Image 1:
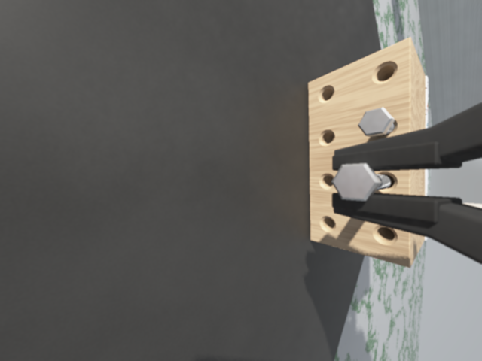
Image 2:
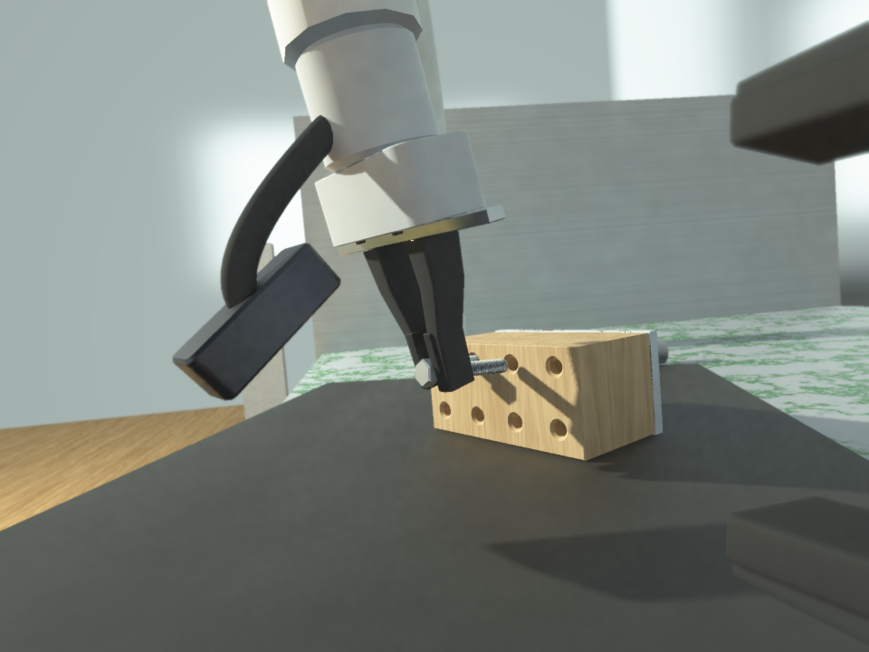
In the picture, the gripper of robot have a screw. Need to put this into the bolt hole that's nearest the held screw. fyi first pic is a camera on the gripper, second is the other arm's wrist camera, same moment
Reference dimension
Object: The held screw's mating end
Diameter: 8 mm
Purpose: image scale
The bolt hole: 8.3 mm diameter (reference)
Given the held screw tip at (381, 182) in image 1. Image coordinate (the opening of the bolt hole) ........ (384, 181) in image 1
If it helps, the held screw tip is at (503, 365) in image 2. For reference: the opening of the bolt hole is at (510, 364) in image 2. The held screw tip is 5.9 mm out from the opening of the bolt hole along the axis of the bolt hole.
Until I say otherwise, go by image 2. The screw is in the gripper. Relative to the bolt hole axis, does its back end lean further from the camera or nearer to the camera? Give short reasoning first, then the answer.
If it were straight, the screw would be seen about 46° from end-on
It's seen about 48° from end-on
Its back end leans 48 - 46 = 2° further from the camera, so its leading end points nearer to the camera
Answer: Further
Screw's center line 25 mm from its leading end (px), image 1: (371, 182)
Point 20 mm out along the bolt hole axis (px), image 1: (373, 183)
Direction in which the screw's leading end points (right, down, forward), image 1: [0.73, 0.01, 0.69]
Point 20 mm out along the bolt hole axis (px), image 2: (484, 369)
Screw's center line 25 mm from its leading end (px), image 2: (467, 369)
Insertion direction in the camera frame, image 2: [0.78, -0.10, 0.62]
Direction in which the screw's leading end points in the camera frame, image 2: [0.81, -0.03, 0.58]
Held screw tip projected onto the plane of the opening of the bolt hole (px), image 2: (510, 364)
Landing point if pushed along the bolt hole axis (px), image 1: (384, 181)
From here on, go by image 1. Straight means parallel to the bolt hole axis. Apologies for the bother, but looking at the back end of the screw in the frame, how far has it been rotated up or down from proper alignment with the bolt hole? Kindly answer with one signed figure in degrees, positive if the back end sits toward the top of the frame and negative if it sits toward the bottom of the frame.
+3°
